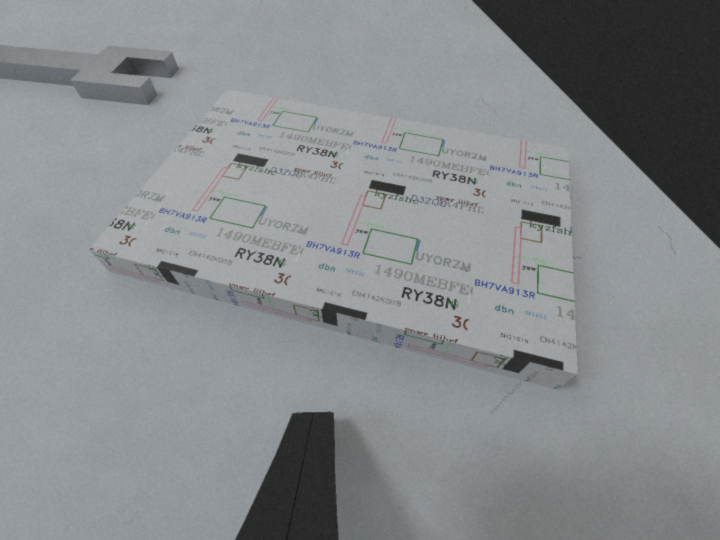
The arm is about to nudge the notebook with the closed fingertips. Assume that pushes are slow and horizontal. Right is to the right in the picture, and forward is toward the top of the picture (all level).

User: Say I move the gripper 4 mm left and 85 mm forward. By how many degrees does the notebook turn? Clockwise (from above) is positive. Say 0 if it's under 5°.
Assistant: 18
